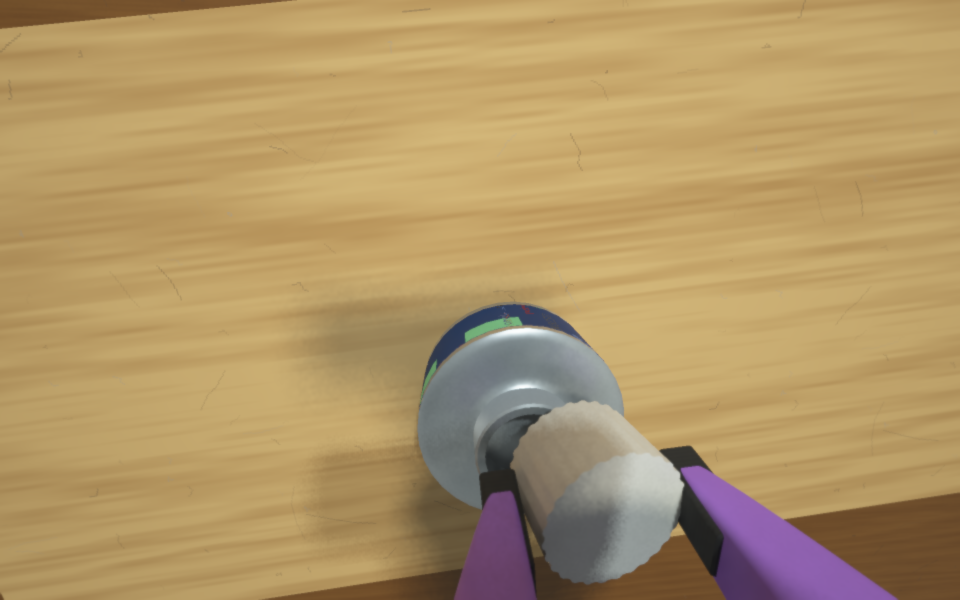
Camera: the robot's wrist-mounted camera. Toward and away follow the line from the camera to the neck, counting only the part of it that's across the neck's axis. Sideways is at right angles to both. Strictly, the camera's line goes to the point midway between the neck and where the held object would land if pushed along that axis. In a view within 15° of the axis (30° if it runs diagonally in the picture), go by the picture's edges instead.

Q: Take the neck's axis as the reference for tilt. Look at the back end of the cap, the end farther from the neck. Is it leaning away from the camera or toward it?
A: Away
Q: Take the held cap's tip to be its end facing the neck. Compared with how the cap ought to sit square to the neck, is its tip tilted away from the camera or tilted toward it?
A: Toward it
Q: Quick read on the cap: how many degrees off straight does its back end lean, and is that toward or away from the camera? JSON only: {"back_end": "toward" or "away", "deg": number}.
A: {"back_end": "away", "deg": 6}
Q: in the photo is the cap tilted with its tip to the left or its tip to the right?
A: left
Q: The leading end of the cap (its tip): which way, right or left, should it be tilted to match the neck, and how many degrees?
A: Right, 9°
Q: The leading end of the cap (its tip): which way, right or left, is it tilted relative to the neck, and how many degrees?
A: Left, 9°
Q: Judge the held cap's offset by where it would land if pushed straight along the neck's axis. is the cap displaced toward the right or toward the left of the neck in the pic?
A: toward the right
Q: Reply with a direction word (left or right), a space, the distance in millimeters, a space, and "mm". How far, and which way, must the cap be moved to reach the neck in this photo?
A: left 10.1 mm
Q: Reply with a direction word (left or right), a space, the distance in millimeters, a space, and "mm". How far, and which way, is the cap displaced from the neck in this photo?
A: right 10.1 mm
